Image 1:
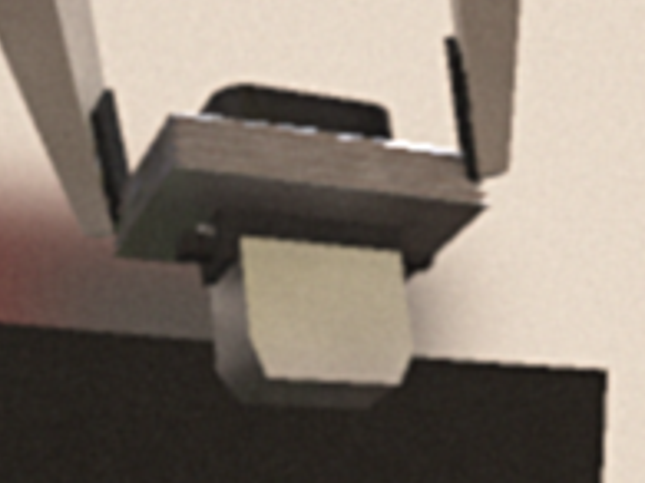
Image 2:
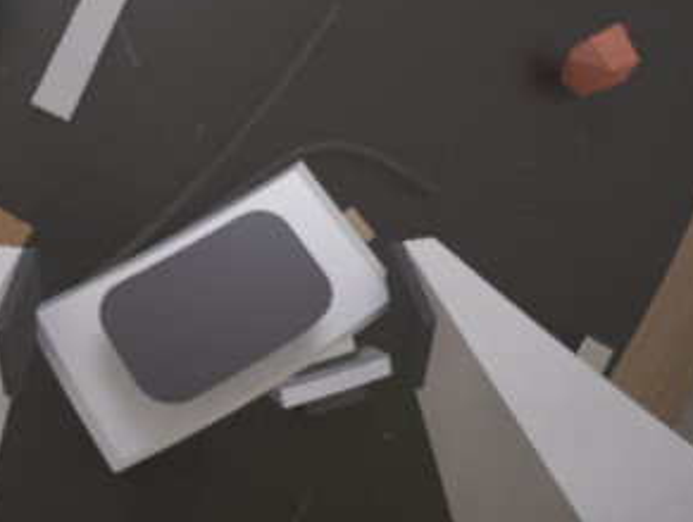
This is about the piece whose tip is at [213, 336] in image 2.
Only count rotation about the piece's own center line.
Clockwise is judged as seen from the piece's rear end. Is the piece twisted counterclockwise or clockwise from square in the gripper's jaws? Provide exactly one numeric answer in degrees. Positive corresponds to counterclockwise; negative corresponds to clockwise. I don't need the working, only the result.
31.1
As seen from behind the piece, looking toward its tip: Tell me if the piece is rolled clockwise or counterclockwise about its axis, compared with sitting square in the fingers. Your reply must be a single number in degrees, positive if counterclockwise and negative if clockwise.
31.1
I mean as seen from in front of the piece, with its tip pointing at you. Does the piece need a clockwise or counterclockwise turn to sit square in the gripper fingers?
Counterclockwise
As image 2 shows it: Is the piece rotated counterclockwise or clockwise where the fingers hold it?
Counterclockwise
